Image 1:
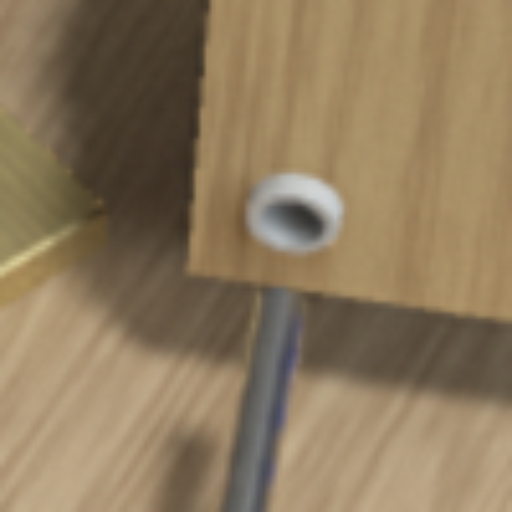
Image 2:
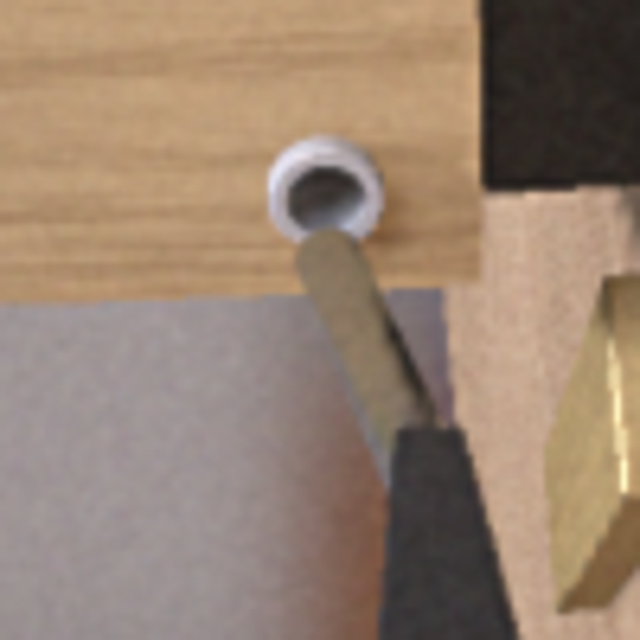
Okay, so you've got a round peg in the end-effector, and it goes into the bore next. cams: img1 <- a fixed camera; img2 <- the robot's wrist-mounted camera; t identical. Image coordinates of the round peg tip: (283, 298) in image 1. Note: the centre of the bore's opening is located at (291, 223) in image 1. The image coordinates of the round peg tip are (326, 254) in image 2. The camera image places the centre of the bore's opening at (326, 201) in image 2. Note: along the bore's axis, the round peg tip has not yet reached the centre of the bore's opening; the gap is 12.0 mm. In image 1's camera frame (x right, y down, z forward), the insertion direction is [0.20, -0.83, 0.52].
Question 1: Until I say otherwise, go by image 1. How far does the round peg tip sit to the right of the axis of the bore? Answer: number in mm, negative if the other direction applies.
+0.7

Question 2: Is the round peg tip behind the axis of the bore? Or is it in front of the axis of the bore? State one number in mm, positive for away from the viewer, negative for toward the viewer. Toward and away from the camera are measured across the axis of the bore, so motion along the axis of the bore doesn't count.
-0.2

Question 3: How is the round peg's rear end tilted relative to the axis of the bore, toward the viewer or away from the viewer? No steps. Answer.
away

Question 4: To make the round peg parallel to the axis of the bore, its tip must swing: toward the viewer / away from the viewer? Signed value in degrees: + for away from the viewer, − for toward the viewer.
+11
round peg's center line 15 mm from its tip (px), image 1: (262, 407)
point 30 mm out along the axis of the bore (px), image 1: (254, 414)
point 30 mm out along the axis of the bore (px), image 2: (333, 364)
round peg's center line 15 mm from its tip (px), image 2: (362, 336)
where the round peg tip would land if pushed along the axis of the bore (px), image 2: (324, 195)
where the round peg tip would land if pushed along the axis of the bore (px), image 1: (297, 223)
